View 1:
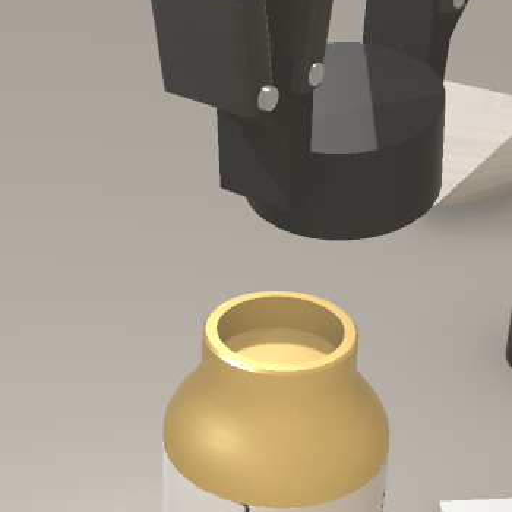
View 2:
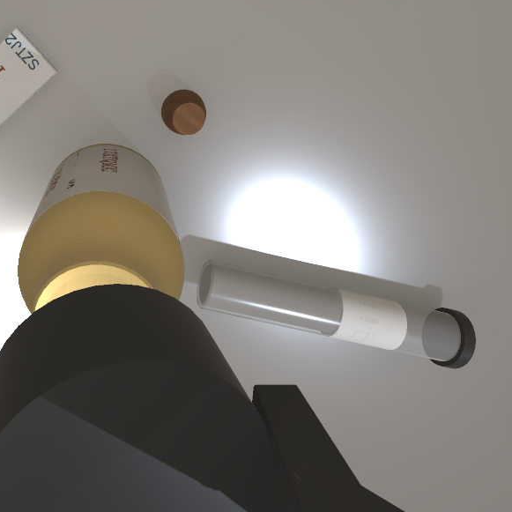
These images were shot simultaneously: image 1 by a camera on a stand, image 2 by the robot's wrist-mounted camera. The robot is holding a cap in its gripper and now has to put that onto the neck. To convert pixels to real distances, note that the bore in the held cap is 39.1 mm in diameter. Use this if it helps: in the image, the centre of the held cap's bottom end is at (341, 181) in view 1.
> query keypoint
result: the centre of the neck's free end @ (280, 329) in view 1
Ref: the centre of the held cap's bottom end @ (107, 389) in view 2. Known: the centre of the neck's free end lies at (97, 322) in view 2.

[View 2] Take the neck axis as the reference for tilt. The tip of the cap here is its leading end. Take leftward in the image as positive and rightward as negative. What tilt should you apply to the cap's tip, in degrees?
-9°
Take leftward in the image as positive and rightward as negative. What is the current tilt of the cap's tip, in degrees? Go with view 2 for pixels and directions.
9°
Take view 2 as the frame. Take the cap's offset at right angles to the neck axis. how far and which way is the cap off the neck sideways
3 mm right
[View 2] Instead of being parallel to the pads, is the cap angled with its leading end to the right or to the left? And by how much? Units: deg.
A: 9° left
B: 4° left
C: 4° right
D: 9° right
A
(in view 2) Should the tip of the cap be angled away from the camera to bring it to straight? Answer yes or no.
no
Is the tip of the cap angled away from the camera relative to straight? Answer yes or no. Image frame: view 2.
yes
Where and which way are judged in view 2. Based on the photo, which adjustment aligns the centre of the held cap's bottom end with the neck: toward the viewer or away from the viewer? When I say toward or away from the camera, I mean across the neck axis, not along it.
away
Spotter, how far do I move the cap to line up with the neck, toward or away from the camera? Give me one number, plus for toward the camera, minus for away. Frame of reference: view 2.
-17 mm
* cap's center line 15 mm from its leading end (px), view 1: (341, 123)
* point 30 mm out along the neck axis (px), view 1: (285, 221)
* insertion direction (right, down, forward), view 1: [-0.01, 0.84, 0.54]
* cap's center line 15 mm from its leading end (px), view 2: (121, 453)
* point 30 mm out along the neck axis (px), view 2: (92, 397)
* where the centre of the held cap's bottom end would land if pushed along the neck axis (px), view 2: (111, 269)
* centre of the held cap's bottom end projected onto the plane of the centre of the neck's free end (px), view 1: (329, 359)
